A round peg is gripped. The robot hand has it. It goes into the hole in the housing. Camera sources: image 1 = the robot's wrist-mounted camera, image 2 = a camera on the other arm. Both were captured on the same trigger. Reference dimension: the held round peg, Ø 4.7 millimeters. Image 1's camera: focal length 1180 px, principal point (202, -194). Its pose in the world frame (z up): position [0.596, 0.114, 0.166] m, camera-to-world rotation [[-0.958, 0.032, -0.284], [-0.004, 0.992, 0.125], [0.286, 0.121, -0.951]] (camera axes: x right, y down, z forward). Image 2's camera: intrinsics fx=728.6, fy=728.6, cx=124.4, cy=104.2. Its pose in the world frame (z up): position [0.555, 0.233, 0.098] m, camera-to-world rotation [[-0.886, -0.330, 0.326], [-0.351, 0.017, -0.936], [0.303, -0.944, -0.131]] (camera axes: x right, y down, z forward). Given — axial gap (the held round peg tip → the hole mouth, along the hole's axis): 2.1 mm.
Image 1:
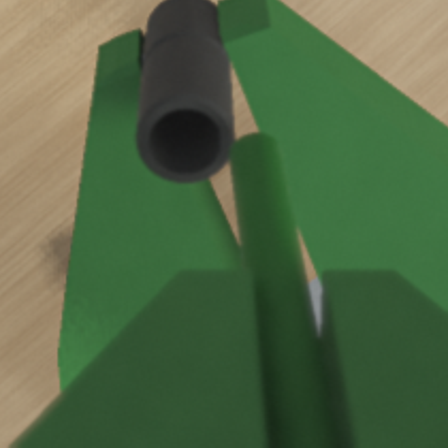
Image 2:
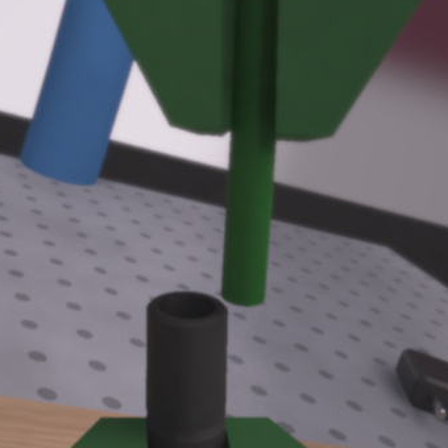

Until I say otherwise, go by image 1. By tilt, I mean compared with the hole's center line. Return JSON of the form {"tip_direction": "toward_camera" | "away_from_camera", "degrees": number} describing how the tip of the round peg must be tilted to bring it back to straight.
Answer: {"tip_direction": "away_from_camera", "degrees": 3}

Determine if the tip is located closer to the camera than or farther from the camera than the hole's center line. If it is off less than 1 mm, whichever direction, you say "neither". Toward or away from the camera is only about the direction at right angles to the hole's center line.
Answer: neither

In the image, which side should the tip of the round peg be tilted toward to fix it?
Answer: Right
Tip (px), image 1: (255, 155)
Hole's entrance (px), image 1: (185, 141)
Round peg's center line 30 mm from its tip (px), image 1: (301, 431)
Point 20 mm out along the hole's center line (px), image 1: (183, 284)
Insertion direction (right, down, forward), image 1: [-0.01, -0.24, 0.97]
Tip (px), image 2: (242, 296)
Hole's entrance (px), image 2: (187, 305)
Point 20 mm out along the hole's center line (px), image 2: (189, 125)
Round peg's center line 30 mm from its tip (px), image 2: (261, 11)
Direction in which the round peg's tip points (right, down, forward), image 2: [-0.02, 0.98, 0.22]
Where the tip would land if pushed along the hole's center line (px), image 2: (242, 314)
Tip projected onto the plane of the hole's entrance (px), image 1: (254, 143)

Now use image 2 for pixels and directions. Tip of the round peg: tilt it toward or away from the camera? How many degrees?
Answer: Toward, 4°

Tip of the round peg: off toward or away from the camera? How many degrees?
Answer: Away, 4°
